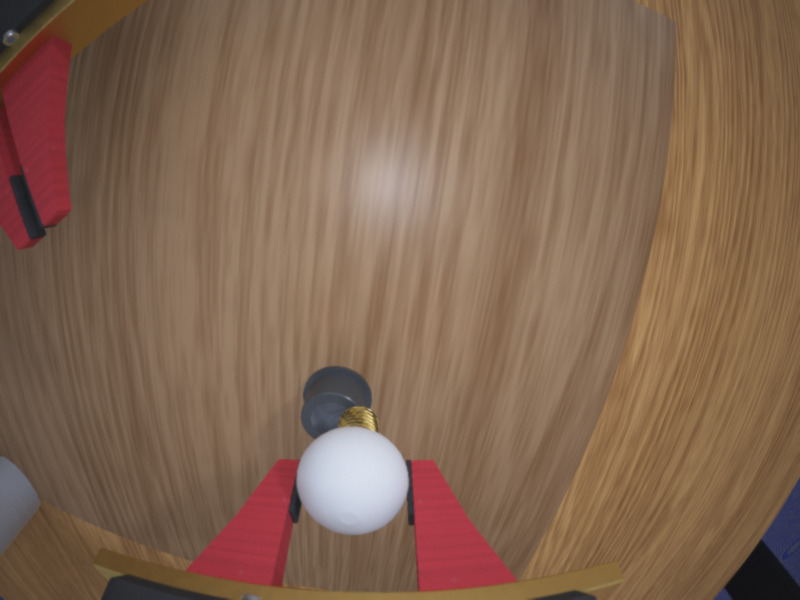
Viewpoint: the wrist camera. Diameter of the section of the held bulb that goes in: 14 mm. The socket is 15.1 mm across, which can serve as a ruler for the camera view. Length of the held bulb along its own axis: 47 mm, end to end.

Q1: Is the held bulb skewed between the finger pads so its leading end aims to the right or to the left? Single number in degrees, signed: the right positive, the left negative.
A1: -1
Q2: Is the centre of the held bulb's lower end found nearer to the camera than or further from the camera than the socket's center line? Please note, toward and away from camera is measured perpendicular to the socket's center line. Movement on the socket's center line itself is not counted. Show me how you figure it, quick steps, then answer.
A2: Leading end at (359, 422), socket at (332, 420)
Gap along the axis ≈ 2.4 mm
Pushed straight in, it lands at (359, 418)
Its miss has a component of 7.0 px nearer to the camera
Scale that way ≈ 2.32 px/mm
Offset = 7.0 / 2.32 = 3.0 mm
Final answer: nearer
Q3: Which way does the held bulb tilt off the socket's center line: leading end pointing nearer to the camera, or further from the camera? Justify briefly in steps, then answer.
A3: Leading end at (359, 422)
30 mm back along its center line: (352, 476)
If it were straight, that would be at (352, 481)
The difference has a component of 4.4 px nearer to the camera
At about 2.56 px/mm, that's 4.4 / 2.56 = 1.7 mm
Its back end leans asin(1.7 / 30) = 3° that way, so its leading end points further from the camera
Final answer: further
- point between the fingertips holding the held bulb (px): (355, 466)
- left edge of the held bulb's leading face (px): (340, 419)
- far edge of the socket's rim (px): (329, 437)
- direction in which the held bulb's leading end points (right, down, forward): [-0.03, -0.23, 0.97]
